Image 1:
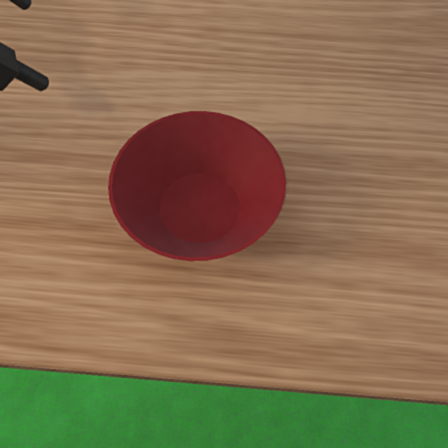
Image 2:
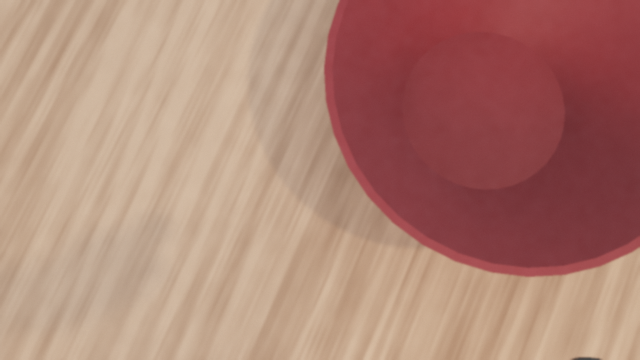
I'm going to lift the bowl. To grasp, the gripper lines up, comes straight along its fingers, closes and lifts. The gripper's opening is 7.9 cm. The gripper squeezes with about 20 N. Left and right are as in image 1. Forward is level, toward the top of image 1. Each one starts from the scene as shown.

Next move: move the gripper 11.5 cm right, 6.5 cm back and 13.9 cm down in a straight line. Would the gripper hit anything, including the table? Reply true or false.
true

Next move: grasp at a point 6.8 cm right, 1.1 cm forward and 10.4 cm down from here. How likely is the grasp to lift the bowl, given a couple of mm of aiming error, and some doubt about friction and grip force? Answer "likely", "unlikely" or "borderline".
unlikely

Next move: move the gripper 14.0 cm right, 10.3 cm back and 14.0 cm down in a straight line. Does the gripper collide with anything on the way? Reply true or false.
true

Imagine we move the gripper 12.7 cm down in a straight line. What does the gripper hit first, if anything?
Nothing
